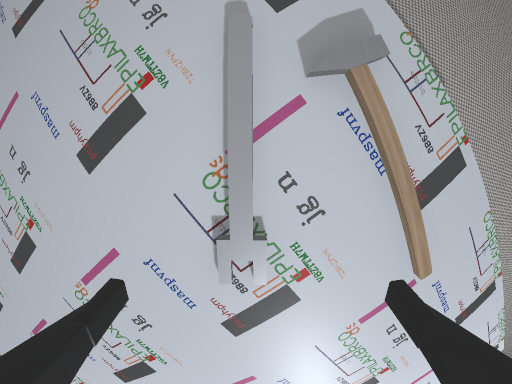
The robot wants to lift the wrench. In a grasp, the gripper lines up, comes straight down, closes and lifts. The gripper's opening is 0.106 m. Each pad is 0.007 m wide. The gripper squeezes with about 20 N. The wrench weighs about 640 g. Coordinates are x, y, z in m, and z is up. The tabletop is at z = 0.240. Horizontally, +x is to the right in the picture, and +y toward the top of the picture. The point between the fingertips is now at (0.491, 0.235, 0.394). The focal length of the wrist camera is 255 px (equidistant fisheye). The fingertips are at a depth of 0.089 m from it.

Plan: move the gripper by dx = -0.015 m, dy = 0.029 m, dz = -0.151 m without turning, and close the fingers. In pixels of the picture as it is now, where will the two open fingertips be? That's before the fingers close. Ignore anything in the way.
(184, 170) and (298, 170)

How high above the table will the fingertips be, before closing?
0.003 m

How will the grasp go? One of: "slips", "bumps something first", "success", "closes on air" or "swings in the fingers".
success

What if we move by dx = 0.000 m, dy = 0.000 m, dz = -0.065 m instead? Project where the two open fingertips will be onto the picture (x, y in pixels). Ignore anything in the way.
(172, 233) and (341, 234)

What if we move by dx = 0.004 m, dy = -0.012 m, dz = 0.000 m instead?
(141, 314) and (387, 313)

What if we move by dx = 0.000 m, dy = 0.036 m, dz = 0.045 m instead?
(19, 254) and (494, 256)

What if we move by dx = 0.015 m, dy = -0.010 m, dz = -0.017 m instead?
(174, 290) and (393, 285)

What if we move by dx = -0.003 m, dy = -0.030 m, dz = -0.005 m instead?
(140, 334) and (361, 337)

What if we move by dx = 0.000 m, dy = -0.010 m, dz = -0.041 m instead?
(162, 266) and (351, 266)

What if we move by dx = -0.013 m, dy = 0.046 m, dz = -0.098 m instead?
(166, 156) and (314, 156)

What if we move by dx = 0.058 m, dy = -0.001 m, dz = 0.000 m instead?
(269, 300) and (476, 274)
